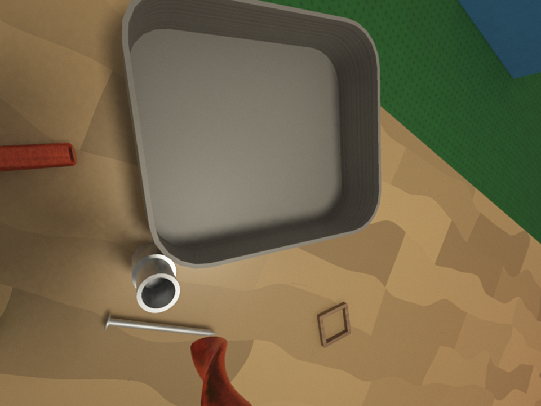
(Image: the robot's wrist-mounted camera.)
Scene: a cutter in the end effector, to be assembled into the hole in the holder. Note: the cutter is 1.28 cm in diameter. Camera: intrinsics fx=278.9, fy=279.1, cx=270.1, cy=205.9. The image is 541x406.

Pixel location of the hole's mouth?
(158,293)

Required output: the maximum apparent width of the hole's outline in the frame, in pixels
36

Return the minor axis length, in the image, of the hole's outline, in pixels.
30

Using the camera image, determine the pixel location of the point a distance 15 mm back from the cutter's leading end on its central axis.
(215,370)

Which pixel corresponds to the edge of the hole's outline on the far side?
(163,307)

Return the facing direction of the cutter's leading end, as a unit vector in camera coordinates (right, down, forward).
[-0.35, -0.06, 0.94]

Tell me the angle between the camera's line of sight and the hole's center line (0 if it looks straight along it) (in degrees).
23

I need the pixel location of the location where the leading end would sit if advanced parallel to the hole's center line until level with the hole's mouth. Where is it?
(186,295)

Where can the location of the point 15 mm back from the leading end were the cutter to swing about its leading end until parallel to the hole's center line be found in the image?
(220,370)

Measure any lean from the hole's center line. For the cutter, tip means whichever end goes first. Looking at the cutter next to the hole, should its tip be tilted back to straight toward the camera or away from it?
Its tip should be tilted back toward the camera.

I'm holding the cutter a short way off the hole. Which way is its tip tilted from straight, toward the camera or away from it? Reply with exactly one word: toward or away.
away

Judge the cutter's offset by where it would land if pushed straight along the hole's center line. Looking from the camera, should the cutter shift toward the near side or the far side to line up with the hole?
Near side

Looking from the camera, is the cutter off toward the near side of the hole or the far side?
Far side

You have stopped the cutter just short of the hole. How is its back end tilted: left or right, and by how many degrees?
Left, 5°

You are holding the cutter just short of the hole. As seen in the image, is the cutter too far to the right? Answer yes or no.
Yes

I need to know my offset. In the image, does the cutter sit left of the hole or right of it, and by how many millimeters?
Right of it, 11.3 mm
